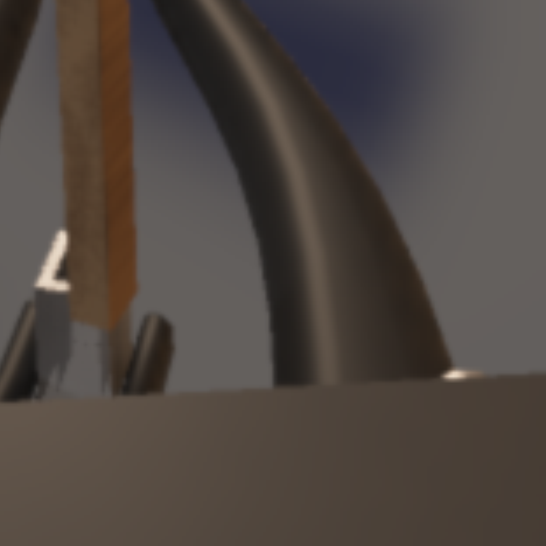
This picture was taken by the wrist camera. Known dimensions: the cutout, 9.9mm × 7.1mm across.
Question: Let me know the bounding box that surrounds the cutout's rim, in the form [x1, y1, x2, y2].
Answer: [51, 240, 111, 286]
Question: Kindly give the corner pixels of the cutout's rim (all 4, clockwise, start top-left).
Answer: [68, 240], [111, 245], [96, 286], [51, 280]
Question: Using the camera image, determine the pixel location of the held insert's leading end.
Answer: [104, 305]
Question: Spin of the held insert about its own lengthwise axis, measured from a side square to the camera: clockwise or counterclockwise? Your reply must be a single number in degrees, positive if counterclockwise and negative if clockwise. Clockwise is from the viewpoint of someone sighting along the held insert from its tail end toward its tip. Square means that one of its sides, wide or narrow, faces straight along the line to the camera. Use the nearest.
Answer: -27.0
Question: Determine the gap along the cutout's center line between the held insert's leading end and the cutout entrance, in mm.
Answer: 1.5 mm
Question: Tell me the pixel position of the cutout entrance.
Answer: [82, 262]
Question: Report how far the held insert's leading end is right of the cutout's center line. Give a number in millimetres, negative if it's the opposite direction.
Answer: 3.1
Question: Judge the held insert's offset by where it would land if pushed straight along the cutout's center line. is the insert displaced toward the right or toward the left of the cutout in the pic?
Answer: toward the right
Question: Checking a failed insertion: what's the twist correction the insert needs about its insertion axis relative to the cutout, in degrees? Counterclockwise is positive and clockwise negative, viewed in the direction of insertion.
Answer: 12.0°
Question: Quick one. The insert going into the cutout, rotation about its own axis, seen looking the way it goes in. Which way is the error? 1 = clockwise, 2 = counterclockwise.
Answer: 1
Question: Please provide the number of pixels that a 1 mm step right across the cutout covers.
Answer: 6.4
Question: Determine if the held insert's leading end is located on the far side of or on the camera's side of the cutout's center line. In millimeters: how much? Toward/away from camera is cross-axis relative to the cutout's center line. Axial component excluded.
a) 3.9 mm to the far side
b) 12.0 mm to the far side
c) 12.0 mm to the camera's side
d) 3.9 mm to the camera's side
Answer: c
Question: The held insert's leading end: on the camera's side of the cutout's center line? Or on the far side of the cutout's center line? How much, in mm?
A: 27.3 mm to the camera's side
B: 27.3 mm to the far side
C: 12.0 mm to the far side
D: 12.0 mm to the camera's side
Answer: D
